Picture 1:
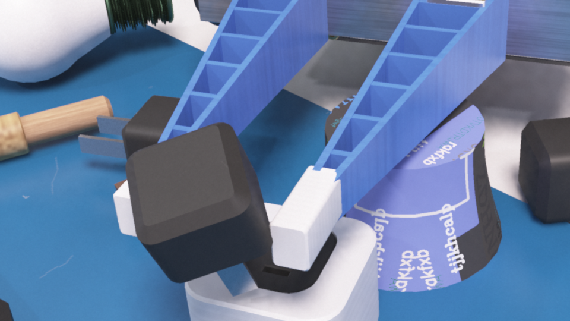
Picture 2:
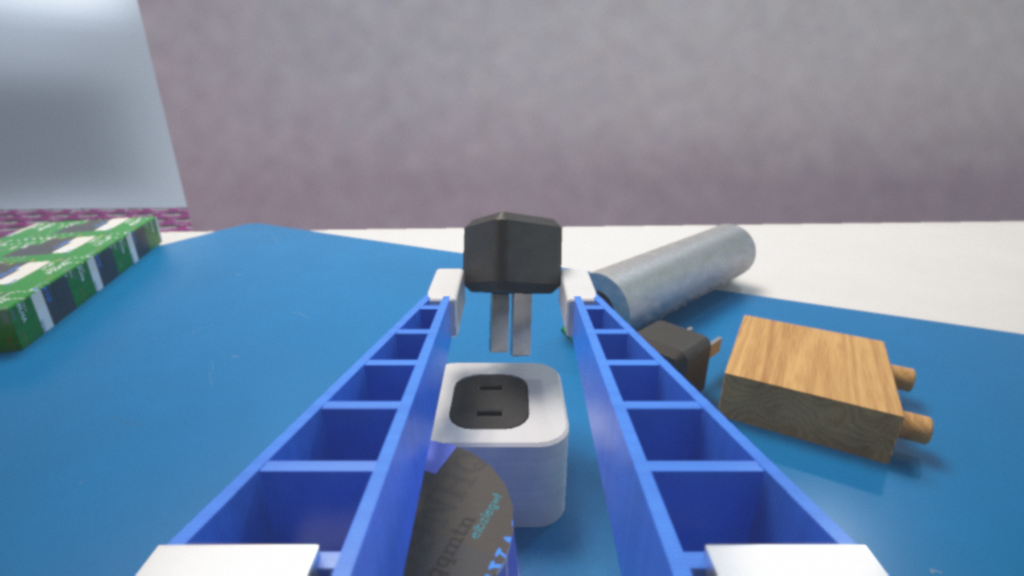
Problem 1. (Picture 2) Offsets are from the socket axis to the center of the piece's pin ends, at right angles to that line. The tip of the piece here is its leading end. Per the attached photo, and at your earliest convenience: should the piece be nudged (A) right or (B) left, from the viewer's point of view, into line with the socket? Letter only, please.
B
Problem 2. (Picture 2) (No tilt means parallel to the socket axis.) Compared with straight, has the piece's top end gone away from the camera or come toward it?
Away
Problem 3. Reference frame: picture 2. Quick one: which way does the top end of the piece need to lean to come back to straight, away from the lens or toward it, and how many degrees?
Toward the lens, 24°
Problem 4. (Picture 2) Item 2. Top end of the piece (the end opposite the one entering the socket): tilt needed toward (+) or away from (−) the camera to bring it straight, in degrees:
24°
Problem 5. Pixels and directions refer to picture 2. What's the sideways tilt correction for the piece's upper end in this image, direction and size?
Left, 2°
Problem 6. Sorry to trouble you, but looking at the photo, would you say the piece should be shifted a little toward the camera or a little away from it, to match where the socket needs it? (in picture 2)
toward
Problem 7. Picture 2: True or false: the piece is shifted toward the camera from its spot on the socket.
False
